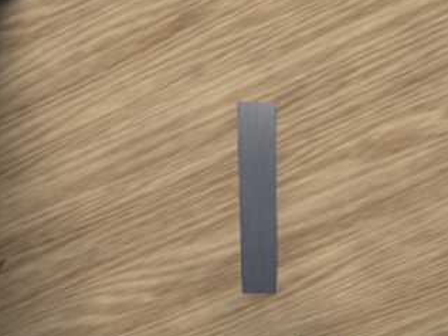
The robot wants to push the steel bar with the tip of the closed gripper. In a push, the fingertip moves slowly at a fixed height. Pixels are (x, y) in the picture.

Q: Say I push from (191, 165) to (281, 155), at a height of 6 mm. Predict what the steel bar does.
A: It slides, and turns clockwise by about 25° (seen from above).
